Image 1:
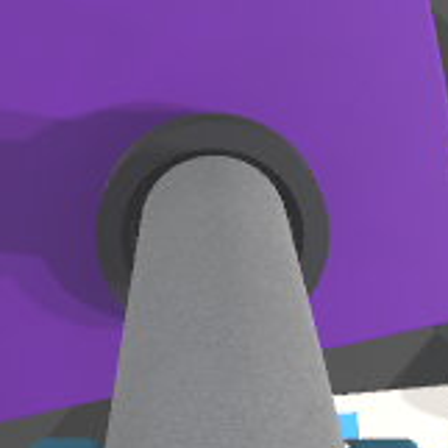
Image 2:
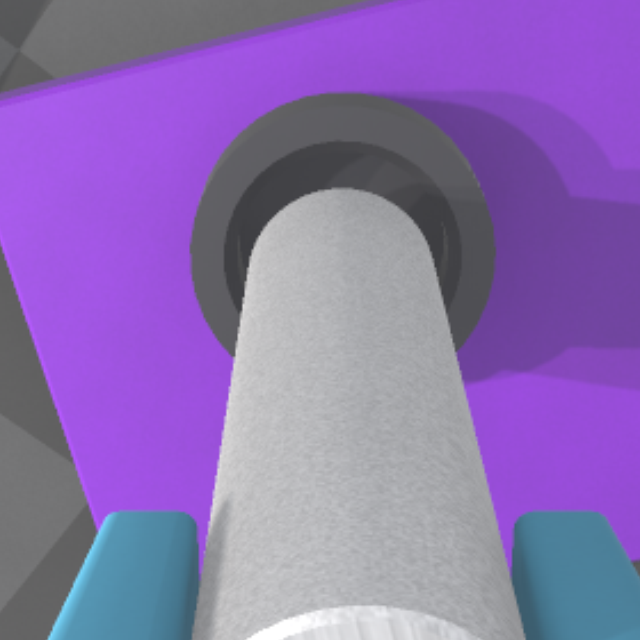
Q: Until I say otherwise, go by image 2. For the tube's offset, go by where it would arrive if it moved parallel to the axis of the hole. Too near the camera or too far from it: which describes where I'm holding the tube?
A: Too far from it.

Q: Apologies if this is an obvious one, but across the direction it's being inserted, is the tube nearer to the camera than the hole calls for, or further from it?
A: further
